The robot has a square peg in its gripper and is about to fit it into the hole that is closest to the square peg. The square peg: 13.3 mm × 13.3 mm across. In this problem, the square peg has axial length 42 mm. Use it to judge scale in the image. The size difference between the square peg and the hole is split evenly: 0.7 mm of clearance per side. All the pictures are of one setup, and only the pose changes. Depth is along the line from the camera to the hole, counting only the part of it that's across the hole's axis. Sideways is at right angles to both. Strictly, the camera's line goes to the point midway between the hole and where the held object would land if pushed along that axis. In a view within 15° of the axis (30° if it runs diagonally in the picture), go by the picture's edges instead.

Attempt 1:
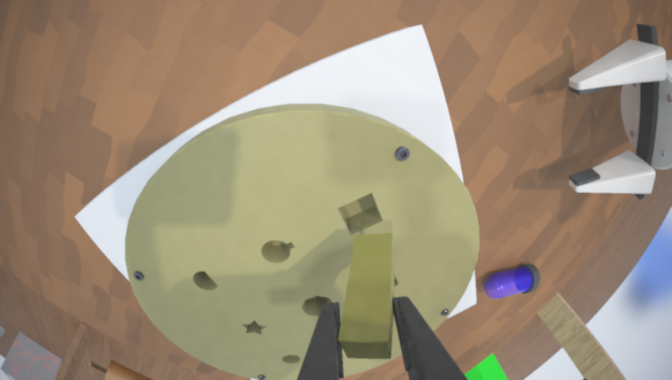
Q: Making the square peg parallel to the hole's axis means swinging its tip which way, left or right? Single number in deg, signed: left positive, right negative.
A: 20
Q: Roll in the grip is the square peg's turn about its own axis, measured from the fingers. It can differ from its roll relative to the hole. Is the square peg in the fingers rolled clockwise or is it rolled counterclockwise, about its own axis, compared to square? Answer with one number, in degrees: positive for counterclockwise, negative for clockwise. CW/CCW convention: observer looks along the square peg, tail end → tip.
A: 10
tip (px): (375, 246)
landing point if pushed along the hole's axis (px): (366, 225)

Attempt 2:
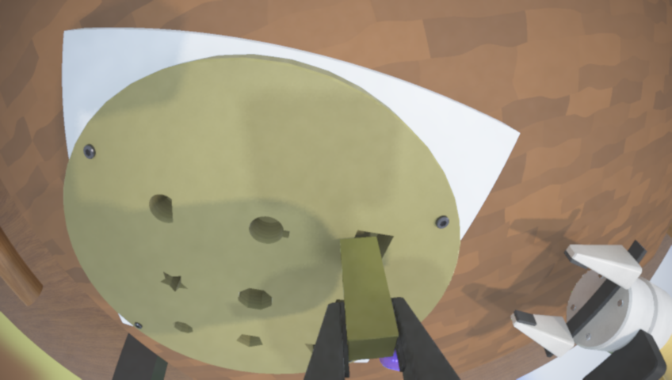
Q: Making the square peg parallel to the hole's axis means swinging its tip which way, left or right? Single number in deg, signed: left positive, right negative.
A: 3
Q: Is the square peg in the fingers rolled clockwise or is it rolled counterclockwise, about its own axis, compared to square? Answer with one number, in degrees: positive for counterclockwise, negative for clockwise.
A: 0
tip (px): (358, 250)
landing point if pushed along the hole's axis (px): (357, 249)
